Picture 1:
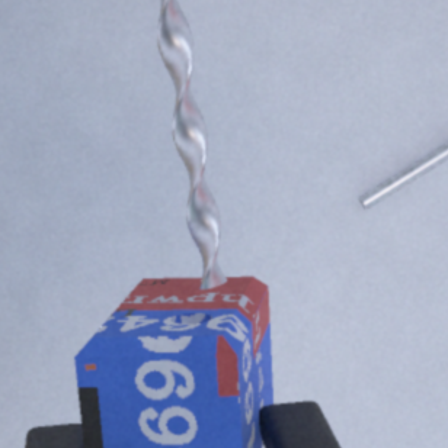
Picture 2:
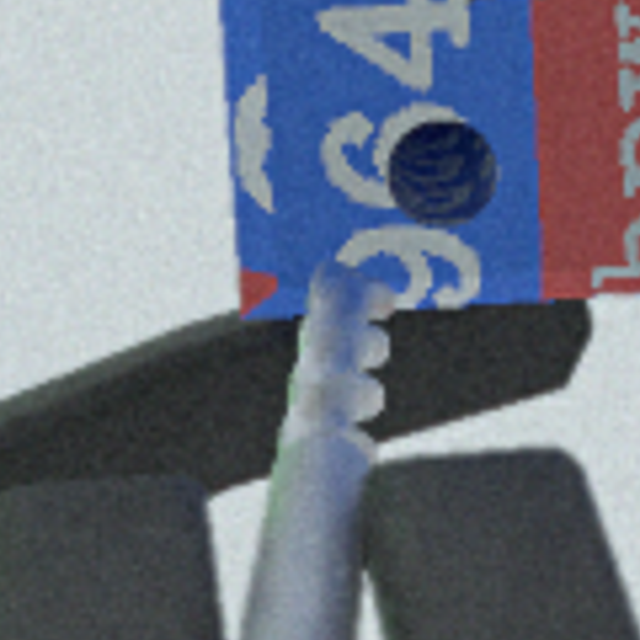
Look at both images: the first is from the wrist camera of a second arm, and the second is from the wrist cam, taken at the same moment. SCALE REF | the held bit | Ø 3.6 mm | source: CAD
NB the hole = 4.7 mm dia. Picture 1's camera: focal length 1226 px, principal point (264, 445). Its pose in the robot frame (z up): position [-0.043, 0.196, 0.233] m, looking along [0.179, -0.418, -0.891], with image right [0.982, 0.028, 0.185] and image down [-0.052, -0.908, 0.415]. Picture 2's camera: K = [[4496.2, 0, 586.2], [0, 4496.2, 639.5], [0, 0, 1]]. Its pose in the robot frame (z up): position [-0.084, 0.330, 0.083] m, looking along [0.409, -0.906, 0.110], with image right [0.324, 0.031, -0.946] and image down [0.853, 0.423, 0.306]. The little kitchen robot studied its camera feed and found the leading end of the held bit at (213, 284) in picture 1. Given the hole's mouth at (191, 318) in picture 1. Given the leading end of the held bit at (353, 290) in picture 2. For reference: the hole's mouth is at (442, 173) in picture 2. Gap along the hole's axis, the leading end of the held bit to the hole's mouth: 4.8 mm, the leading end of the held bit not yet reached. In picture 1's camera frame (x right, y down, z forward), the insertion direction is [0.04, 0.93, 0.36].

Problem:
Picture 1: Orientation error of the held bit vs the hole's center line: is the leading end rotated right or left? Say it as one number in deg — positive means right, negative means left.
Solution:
5

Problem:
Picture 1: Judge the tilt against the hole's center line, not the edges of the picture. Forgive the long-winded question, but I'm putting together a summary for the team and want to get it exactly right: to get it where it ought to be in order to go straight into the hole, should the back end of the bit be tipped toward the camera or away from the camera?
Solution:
Away

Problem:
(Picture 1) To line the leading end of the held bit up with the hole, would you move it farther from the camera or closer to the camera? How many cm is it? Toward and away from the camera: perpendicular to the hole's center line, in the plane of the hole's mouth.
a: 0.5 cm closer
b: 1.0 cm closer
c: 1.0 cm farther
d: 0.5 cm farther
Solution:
d

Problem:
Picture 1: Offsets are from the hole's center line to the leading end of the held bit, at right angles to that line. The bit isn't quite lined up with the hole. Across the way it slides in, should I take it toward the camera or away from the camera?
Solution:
away
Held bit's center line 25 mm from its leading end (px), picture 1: (175, 43)
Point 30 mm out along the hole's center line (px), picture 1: (172, 37)
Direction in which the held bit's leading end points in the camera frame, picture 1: [0.13, 0.91, 0.40]
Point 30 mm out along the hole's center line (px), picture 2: (488, 384)
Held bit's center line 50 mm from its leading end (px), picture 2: (302, 615)
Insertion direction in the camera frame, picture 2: [-0.08, -0.35, 0.93]
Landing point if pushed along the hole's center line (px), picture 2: (348, 258)
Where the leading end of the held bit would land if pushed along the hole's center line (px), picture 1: (216, 328)
